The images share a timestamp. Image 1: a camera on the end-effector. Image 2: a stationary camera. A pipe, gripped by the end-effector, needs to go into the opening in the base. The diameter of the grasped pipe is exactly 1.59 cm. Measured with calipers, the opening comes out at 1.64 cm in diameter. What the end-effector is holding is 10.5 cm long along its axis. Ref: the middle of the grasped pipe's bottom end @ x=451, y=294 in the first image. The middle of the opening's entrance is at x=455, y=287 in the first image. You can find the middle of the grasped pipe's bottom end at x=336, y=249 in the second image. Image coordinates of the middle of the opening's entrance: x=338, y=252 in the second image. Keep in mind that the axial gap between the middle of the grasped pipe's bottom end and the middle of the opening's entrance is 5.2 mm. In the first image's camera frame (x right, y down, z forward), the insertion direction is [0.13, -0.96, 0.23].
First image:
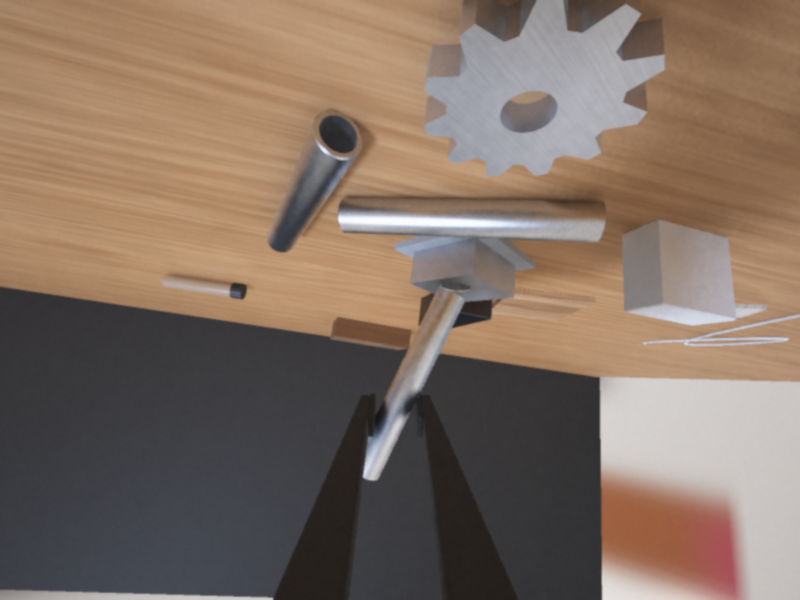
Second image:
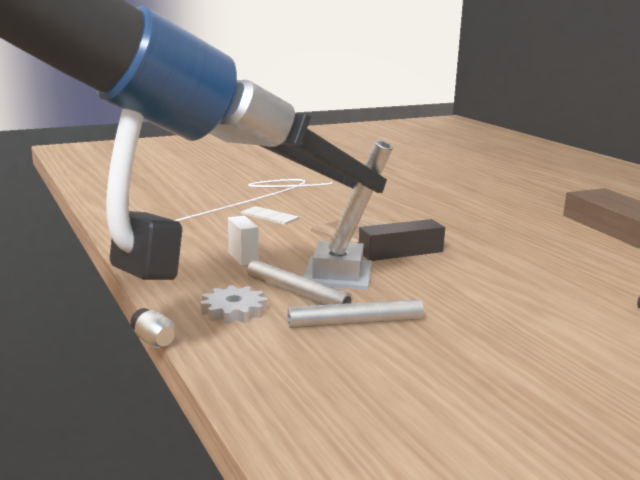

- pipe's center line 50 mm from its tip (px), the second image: x=358, y=201
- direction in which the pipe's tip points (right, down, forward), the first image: [0.45, -0.89, 0.04]

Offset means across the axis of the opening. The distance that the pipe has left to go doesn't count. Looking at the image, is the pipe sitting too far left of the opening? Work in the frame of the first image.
Yes

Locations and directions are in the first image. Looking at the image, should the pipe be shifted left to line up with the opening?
No
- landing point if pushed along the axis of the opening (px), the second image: x=336, y=254
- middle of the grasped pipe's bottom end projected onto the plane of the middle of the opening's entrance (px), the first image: x=452, y=284
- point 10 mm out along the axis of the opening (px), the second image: x=338, y=242

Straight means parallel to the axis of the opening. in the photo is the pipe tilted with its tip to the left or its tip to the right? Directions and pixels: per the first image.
right

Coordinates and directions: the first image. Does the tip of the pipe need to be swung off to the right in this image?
No.

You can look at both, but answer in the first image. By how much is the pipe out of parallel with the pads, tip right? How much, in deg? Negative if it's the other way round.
26
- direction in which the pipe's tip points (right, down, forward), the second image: [-0.36, 0.82, 0.45]
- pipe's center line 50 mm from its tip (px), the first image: x=411, y=377

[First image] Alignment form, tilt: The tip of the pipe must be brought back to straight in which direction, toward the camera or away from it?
The tip must be brought back 7° away from the camera.

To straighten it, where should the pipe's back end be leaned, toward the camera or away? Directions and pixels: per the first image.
It should be leaned toward the camera.
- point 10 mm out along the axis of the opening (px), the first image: x=453, y=304

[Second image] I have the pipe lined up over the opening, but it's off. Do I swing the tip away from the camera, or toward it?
Toward the camera.

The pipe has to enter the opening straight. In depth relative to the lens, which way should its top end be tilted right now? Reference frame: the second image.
Away from the lens
